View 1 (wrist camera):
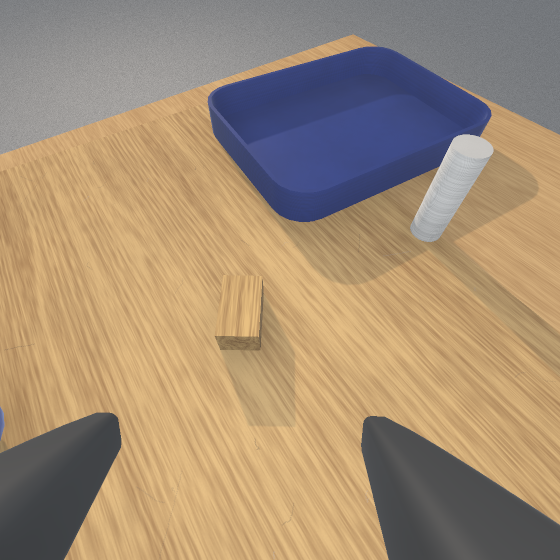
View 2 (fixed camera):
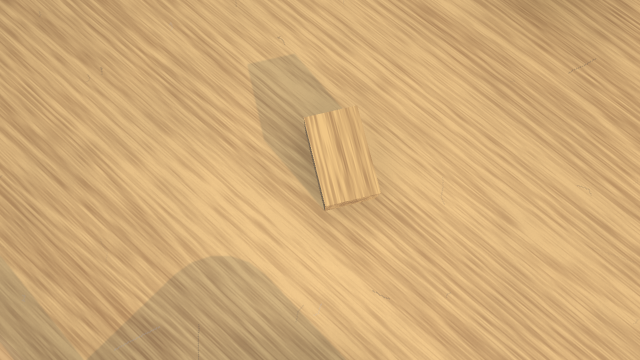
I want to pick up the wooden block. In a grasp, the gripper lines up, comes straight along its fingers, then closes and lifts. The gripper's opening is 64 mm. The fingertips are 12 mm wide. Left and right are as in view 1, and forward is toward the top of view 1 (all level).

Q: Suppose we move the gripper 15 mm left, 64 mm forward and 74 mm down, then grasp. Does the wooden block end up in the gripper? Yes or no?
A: No

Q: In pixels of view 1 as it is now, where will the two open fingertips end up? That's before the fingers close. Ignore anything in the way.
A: (177, 326) and (291, 328)

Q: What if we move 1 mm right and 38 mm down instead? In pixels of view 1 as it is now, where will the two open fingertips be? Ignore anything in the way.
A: (164, 447) and (341, 449)

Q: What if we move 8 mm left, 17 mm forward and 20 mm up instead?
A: (72, 338) and (335, 342)

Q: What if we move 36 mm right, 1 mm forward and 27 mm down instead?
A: (261, 441) and (452, 444)
